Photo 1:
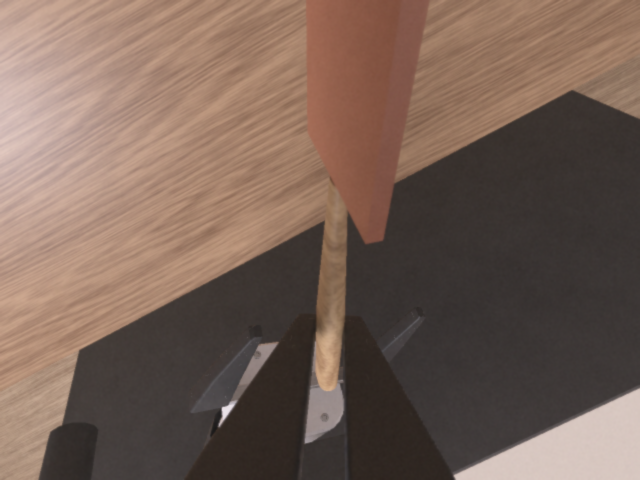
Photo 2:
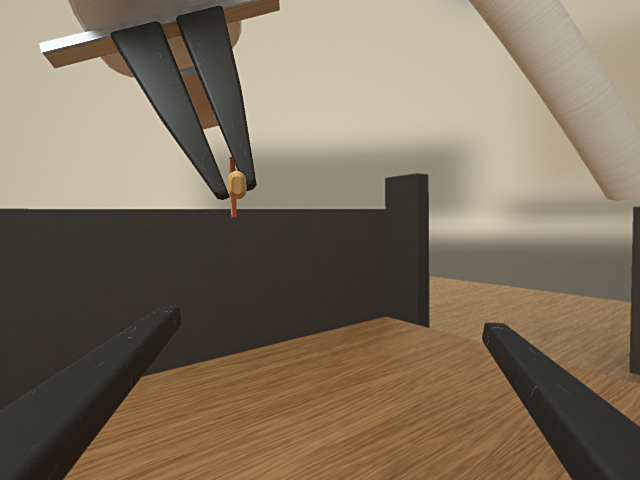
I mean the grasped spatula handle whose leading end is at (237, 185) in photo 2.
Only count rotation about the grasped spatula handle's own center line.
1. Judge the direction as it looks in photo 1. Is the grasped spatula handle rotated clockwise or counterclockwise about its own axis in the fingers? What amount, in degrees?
19° counterclockwise
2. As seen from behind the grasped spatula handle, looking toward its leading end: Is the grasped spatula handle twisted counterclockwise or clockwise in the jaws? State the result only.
Counterclockwise
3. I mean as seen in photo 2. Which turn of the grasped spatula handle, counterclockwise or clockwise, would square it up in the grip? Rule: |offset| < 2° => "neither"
Counterclockwise
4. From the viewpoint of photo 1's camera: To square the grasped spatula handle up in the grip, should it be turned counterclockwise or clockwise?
Clockwise
